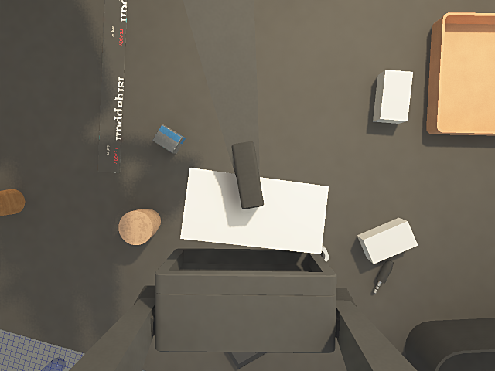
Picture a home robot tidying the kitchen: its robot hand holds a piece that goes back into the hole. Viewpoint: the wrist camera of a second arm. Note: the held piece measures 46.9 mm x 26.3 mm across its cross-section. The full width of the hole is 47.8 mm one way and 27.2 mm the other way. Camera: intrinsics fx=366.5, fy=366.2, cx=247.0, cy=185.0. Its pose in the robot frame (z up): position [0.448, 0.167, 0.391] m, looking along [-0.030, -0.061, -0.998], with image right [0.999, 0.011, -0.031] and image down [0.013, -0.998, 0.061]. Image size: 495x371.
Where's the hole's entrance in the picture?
[245, 260]
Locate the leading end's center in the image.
[246, 241]
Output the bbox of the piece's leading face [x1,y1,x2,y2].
[180, 231, 321, 254]
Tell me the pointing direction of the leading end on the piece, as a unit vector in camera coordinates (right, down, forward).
[-0.12, 0.99, -0.05]
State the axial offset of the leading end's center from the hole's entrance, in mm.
5
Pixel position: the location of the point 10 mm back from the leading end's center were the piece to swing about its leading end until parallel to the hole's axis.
[247, 214]
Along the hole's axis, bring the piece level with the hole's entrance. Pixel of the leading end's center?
[246, 255]
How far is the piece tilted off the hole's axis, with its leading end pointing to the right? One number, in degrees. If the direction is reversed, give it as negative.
-6.5
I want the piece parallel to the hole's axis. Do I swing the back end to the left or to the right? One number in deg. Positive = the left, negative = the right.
6.5
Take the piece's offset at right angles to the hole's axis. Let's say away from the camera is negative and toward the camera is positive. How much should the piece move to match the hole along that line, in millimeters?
+6 mm
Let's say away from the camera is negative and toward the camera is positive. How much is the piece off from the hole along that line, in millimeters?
-6 mm
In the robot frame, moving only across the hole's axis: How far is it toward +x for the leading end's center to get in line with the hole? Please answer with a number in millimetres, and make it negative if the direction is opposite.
0
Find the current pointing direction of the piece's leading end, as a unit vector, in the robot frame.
[-0.11, -0.99, 0.12]
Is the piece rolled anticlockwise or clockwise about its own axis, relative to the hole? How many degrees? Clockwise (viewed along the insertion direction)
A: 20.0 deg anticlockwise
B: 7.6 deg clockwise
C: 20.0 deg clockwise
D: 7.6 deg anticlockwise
D
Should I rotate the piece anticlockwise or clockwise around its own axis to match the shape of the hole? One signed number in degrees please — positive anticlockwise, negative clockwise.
-7.6
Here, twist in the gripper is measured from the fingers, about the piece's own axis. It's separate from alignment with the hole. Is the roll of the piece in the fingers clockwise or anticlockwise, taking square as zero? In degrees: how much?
7.3 deg anticlockwise
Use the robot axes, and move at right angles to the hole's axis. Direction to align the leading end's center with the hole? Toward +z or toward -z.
+z
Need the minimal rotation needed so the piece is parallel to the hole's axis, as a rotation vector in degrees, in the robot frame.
[6, 0, 6]
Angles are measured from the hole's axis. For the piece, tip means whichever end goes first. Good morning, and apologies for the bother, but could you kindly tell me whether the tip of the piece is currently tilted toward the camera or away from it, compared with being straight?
Toward
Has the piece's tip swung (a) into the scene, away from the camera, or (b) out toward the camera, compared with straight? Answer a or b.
b
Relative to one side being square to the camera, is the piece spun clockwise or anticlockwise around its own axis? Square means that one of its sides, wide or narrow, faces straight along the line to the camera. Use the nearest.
anticlockwise
